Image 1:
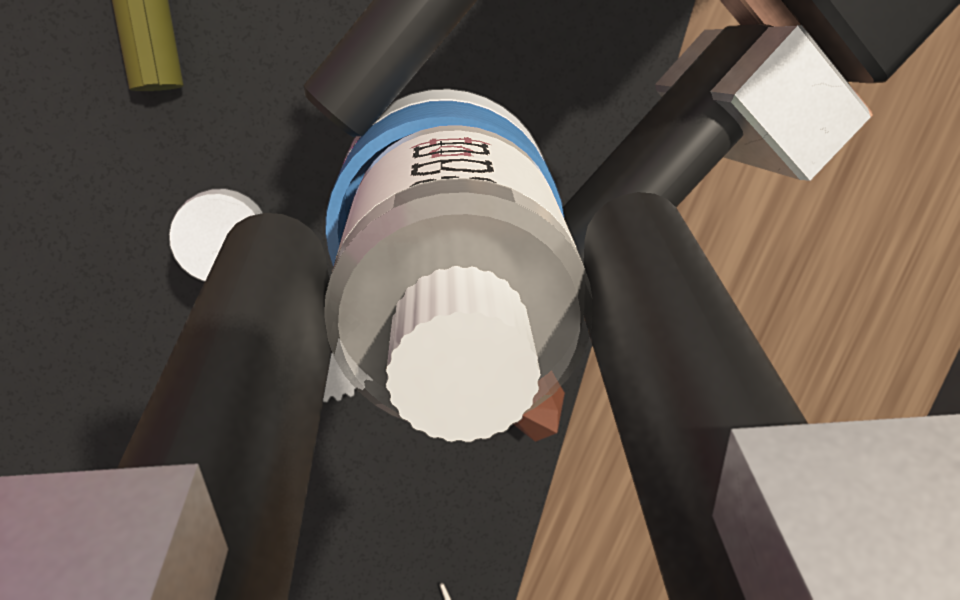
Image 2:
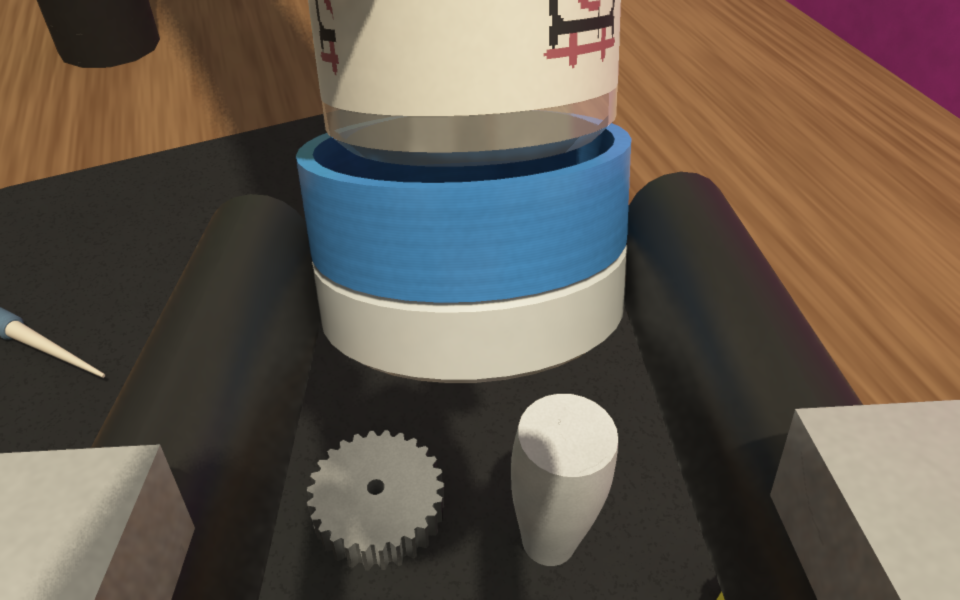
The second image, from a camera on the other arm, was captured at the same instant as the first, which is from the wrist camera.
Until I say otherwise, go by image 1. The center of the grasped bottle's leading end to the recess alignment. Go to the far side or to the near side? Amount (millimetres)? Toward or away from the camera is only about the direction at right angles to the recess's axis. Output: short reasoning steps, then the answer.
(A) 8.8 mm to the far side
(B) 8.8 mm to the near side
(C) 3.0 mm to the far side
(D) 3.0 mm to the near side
Image 1: leading end at [454, 223], recess at [446, 236]
Image 2: leading end at [471, 133], recess at [463, 140]
Let g be the gap along the axis, d the offset away from image 1's camera, and s the offset to the right in image 1
s ≈ 1.5 mm
In image 1 it looks -2.2 mm out along the axis: 0.37 g + 0.93 d - 0.01 s = -2.2
In image 2 it looks 0.8 mm out along the axis: 0.97 g + 0.16 d - 0.16 s = 0.8
Solving: g = 1.6 mm, d = -3.0 mm
So: C
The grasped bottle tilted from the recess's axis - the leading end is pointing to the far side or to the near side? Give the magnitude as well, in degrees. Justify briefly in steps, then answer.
Leading end at [454, 223]
30 mm back along its center line: [458, 301]
If it were straight, that would be at [458, 301]
The difference has a component of 0.0 px to the near side
At about 6.5 px/mm, that's 0.0 / 6.5 = 0.0 mm
Its back end leans asin(0.0 / 30) = 0° that way
So: 0 deg
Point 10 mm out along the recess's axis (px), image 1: [446, 258]
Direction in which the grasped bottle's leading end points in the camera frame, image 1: [-0.05, -0.45, 0.89]
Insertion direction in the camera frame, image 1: [-0.05, -0.45, 0.89]
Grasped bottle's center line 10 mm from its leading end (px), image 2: [467, 48]
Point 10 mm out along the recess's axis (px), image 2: [459, 59]
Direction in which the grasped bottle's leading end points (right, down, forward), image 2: [0.04, 0.90, 0.42]
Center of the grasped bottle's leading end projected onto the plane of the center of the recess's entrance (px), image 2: [472, 146]
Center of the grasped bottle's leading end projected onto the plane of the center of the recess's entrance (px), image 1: [454, 220]
